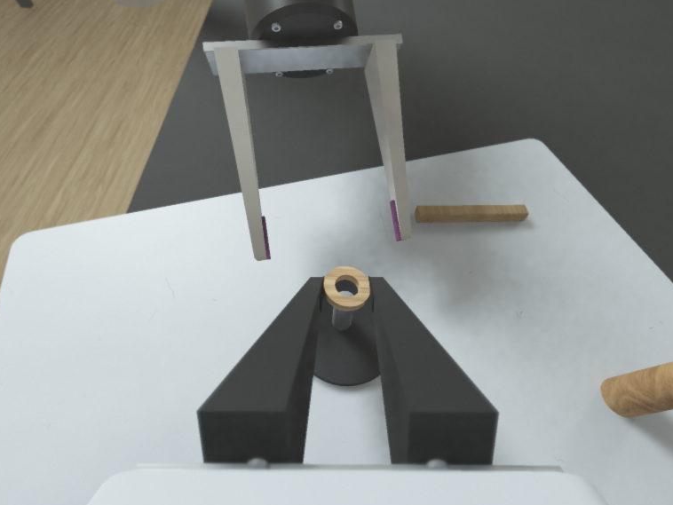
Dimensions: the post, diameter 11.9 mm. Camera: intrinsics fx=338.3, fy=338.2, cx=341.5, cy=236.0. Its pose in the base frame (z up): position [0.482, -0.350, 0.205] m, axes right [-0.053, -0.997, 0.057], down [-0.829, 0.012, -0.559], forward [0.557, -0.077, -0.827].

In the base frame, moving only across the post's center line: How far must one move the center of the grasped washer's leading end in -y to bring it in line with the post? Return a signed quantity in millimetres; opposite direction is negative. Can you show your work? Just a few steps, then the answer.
Move right ≈ 0.4 mm, along [-0.20, -0.98, 0.00]
Move away from the camera ≈ -1.1 mm, along [0.98, -0.20, 0.00]
y: 0.4 × -0.98 + -1.1 × -0.2 = -0.2 mm
Answer: 0.2

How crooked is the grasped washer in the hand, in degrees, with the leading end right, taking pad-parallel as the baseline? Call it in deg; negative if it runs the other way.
-10

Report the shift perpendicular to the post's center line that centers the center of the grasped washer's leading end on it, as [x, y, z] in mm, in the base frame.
[-1.2, -0.2, 0.0]

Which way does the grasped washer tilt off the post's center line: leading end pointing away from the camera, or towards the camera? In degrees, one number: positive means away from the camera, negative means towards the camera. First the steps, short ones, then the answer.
If it were straight, the grasped washer would be seen about 25° from end-on
It's seen about 33° from end-on
Its back end leans 33 - 25 = 8° away from the camera, so its leading end points towards the camera
Answer: -8

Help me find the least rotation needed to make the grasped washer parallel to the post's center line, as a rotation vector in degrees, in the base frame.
[-7, -6, 0]

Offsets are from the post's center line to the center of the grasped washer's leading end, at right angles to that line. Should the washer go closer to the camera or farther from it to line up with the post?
Closer
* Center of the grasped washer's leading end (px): (345, 290)
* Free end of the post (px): (344, 300)
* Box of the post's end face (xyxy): [334, 291, 355, 311]
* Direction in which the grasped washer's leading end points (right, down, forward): [-0.16, 0.65, 0.75]
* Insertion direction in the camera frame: [-0.06, 0.56, 0.83]
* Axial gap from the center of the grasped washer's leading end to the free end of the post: 11.0 mm
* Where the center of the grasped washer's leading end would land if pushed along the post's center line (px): (344, 298)
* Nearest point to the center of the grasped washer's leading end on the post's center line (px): (346, 292)
